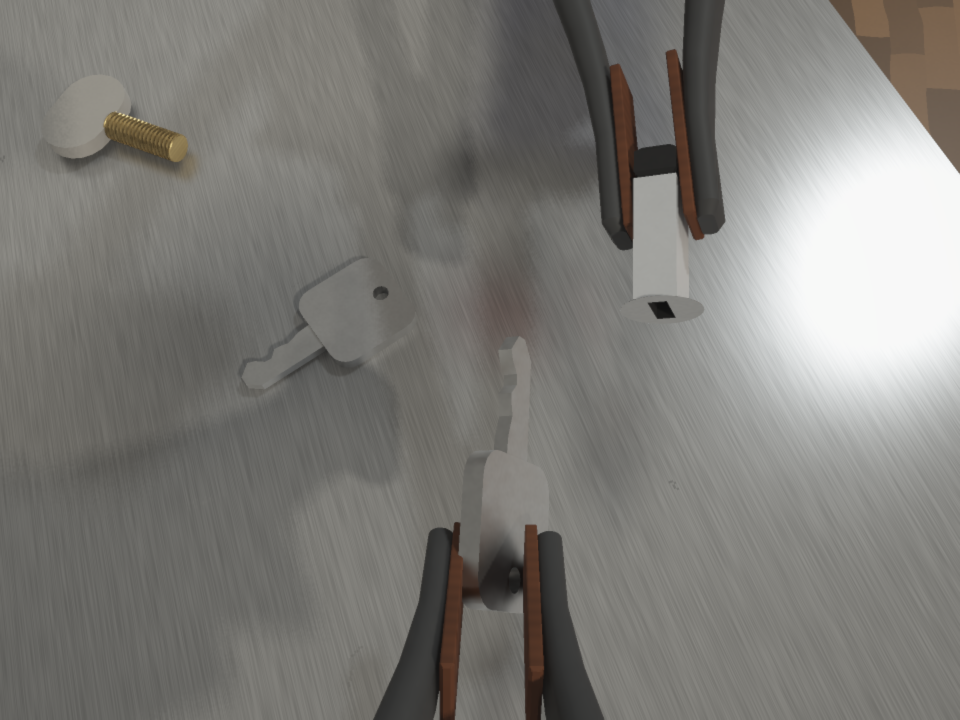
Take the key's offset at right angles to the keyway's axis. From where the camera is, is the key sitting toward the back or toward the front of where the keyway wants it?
back

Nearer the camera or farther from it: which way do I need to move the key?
Nearer the camera.

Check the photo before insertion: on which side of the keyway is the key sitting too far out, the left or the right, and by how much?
The left, 24 mm
